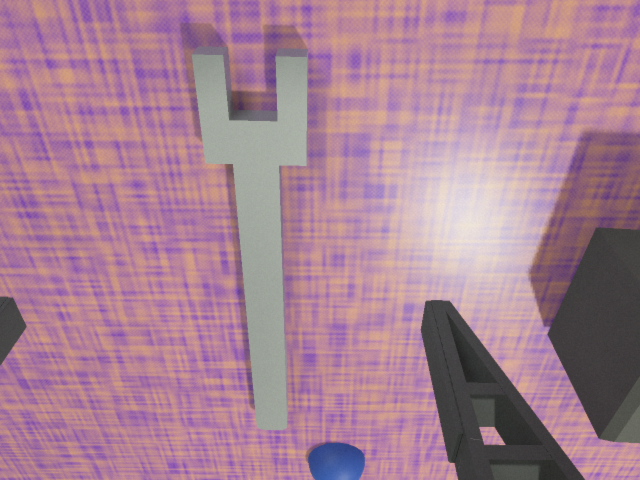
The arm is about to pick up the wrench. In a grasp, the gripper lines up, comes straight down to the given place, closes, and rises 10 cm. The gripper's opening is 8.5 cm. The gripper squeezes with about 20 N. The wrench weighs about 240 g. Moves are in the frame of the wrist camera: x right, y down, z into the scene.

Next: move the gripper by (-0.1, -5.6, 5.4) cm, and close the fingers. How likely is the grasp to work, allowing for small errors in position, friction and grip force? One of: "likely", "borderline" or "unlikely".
borderline
